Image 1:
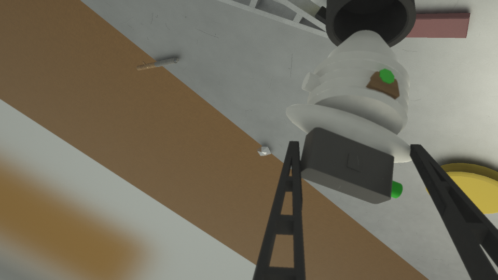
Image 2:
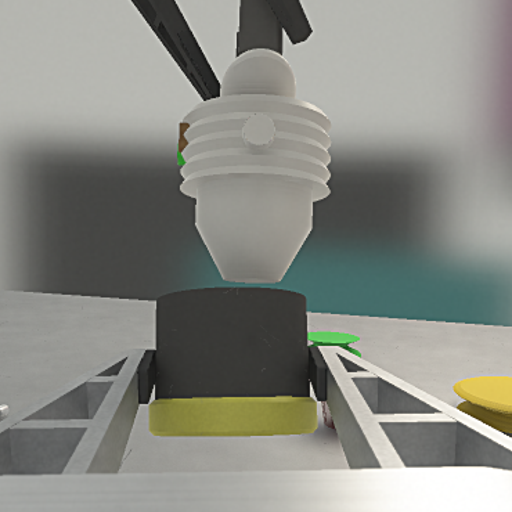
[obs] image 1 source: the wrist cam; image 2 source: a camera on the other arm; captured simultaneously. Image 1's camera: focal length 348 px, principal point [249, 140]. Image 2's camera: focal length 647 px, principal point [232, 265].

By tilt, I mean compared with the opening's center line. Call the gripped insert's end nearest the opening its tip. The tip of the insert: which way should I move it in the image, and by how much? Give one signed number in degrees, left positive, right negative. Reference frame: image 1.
7°
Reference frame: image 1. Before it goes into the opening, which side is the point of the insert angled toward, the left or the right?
It's angled toward the right.
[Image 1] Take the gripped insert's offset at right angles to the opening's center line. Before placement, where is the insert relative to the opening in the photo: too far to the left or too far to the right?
It's too far to the left.
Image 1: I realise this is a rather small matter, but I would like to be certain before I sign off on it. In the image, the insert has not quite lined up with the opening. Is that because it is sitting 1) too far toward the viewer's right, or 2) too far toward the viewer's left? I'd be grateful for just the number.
2
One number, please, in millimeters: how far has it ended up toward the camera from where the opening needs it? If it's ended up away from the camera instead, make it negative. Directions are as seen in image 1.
-5.4 mm
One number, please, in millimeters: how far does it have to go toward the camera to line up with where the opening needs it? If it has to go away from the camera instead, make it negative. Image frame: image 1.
+5.4 mm
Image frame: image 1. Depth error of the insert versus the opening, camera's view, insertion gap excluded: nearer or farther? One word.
farther
